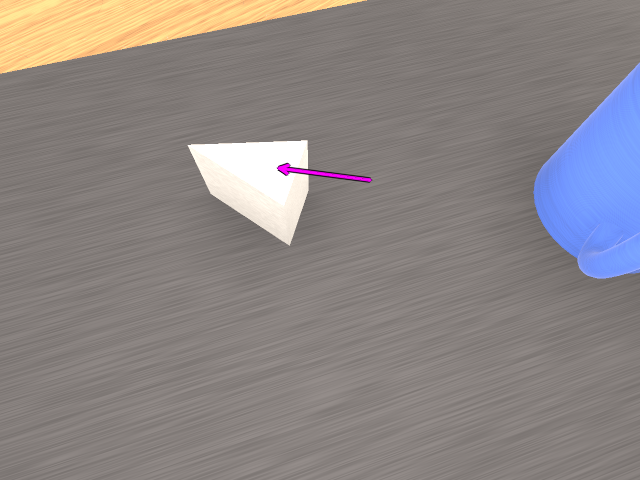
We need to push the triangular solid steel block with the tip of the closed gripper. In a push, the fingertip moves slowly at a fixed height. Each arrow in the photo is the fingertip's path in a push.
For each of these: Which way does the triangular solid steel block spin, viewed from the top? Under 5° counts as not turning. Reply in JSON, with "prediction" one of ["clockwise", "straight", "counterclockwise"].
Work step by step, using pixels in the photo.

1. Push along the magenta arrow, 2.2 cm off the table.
Center of mass: [264, 188]
Path: [369, 179] to [279, 168]
Looking along the push, its line passes 1.1 cm right of the center of mass.
Pushing on the right turns it counterclockwise.
Answer: {"prediction": "counterclockwise"}
